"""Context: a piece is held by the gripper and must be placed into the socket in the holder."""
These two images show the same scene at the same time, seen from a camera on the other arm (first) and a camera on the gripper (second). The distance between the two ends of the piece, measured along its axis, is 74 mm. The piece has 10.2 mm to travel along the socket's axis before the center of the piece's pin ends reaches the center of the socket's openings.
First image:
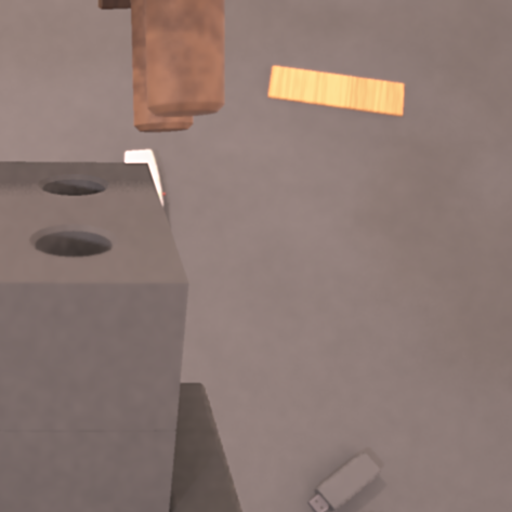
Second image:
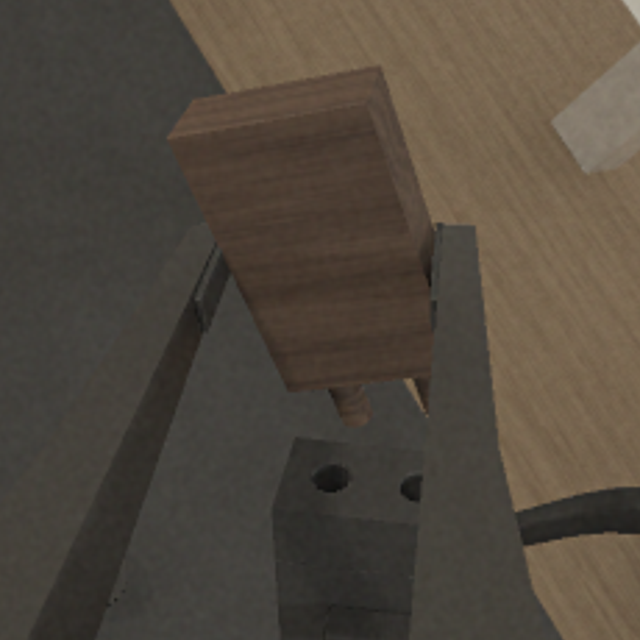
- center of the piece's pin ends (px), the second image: (399, 413)
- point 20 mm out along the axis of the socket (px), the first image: (73, 12)
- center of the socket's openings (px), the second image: (375, 481)

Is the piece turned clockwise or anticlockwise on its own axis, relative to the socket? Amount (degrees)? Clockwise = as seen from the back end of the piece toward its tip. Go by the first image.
1 degree clockwise

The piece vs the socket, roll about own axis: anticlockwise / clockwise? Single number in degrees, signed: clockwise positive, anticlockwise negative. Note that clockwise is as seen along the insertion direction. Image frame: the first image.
1

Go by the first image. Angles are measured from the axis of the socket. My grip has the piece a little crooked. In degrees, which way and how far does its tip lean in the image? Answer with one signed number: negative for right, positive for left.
-4°

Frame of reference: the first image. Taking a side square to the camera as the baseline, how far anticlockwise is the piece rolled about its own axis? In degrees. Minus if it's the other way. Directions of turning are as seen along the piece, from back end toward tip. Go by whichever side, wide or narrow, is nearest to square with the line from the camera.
7
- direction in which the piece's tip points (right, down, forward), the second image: [0.23, 0.79, 0.57]
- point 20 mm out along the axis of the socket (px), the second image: (377, 409)
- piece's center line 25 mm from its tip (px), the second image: (363, 323)
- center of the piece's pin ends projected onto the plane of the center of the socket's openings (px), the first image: (166, 219)
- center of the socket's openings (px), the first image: (73, 209)

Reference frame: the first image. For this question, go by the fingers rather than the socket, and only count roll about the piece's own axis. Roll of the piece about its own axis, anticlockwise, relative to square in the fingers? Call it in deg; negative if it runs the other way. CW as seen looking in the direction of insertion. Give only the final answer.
-5

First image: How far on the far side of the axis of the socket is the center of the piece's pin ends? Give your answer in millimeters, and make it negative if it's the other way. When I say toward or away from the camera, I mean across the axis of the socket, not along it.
-2.5

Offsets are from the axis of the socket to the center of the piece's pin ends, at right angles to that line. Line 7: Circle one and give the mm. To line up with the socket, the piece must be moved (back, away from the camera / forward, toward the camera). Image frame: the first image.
Back, away from the camera, 2.5 mm

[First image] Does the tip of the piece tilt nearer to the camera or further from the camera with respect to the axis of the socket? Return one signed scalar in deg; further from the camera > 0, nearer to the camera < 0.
-17
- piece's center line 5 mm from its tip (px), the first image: (172, 70)
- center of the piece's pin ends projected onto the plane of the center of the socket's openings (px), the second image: (398, 448)
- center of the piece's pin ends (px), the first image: (173, 123)
